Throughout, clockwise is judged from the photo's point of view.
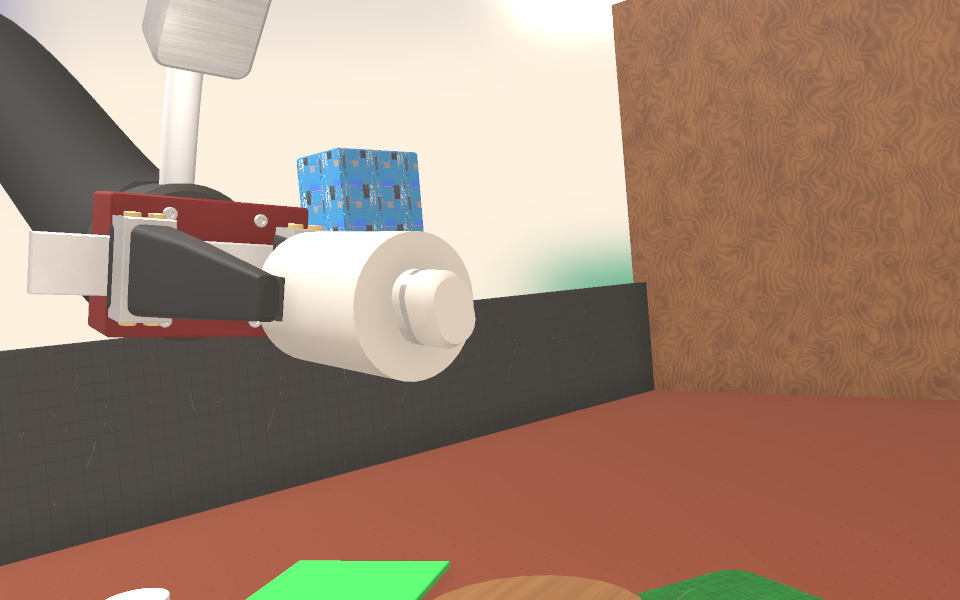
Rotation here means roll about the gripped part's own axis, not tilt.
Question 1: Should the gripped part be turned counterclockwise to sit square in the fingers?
No
